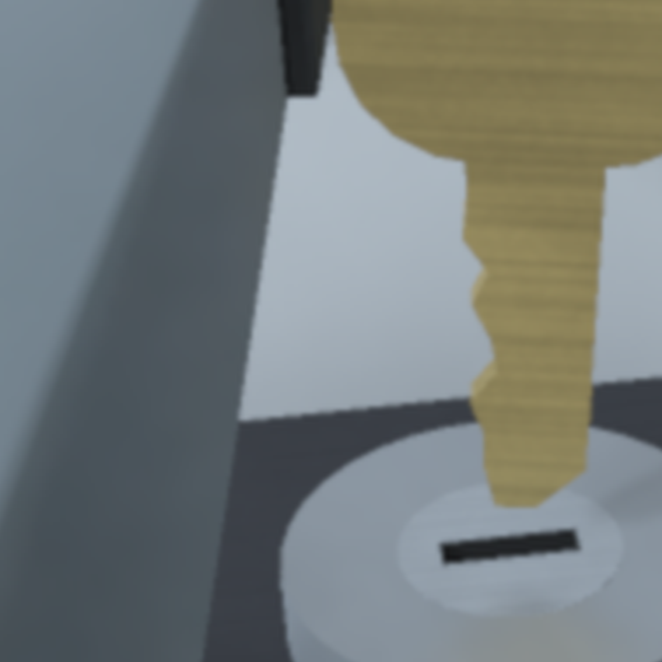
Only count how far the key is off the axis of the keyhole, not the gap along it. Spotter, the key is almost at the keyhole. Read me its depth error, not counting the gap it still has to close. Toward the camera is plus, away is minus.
+1.3 mm
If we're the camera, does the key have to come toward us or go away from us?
away from us
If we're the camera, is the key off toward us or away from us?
toward us
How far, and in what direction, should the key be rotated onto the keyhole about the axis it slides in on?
8 degrees counterclockwise
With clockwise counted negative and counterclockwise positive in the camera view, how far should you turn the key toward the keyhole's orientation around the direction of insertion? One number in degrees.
+8°
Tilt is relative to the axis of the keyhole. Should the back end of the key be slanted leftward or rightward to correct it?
It should be slanted leftward.
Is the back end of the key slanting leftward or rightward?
It slants rightward.
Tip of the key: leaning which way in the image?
Left
